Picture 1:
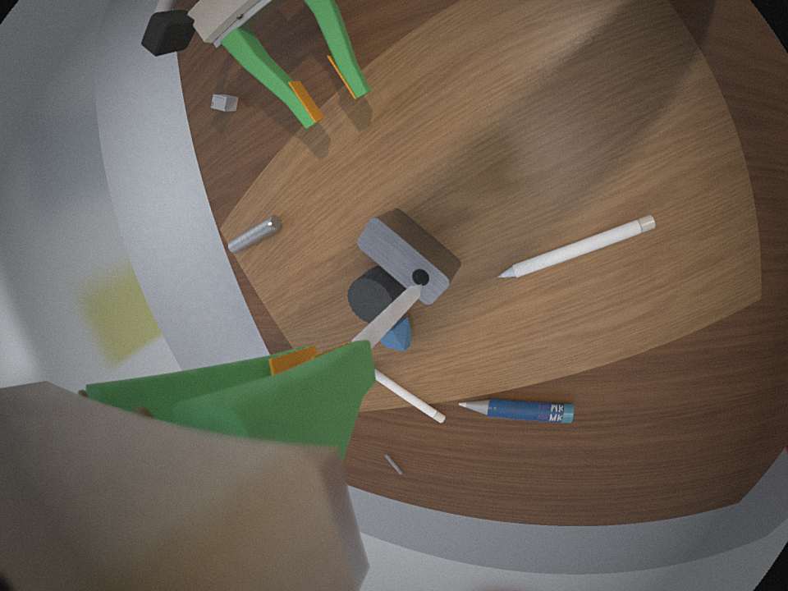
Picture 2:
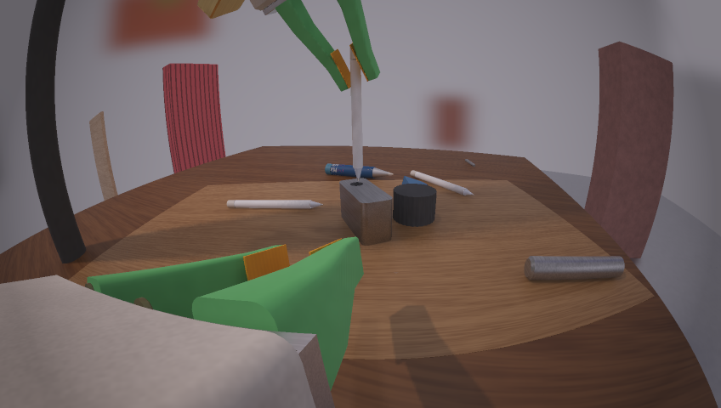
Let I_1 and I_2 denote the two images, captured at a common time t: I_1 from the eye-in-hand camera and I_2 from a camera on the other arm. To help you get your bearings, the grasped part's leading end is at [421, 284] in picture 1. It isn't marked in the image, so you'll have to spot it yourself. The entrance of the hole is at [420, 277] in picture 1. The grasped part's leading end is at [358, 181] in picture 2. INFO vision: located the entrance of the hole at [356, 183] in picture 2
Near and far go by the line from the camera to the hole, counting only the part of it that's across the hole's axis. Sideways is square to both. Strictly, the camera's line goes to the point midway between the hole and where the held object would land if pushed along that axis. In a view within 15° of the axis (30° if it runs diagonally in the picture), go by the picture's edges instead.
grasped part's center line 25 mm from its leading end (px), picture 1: [406, 299]
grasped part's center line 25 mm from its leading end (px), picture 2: [357, 156]
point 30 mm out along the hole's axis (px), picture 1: [404, 296]

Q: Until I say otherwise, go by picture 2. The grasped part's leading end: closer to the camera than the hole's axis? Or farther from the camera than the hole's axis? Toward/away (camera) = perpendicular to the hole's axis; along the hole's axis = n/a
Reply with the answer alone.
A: farther

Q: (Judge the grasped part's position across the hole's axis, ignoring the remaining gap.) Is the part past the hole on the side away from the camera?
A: Yes
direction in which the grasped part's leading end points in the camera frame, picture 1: [0.47, -0.40, 0.79]

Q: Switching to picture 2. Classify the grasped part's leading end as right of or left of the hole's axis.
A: right

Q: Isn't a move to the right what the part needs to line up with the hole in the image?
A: No
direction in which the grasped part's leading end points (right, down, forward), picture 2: [0.02, 0.92, 0.39]
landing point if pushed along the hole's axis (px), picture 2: [358, 182]
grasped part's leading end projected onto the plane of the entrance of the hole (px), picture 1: [422, 283]
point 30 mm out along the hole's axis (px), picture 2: [355, 153]

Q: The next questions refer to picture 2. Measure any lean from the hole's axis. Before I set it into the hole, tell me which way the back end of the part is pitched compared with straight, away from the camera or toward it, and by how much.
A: Toward the camera by 2.7°

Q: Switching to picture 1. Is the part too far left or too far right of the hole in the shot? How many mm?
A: Right, 3.7 mm

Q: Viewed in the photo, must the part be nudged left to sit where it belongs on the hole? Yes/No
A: Yes

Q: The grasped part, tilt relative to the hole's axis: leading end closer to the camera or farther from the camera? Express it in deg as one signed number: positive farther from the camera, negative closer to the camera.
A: 0.4
